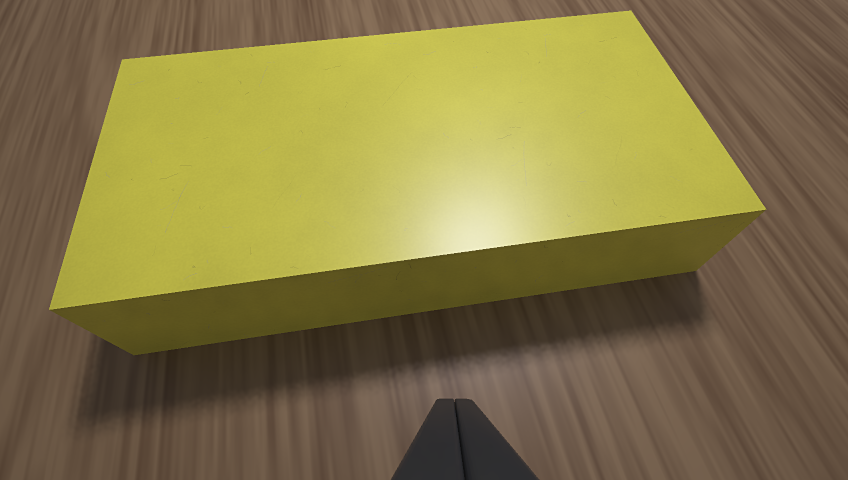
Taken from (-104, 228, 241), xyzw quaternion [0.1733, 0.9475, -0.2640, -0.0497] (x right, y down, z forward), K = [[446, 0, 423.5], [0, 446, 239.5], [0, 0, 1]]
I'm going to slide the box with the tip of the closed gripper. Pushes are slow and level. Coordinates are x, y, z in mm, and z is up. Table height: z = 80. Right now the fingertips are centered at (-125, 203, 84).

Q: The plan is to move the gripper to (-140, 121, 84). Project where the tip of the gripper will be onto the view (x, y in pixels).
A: (413, 204)

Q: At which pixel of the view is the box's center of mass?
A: (408, 164)

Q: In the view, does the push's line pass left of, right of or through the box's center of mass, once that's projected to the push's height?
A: Through it

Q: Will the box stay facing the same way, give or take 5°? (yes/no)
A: yes

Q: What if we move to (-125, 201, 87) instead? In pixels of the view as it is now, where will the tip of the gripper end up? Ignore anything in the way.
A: (452, 395)

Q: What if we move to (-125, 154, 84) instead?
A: (404, 279)
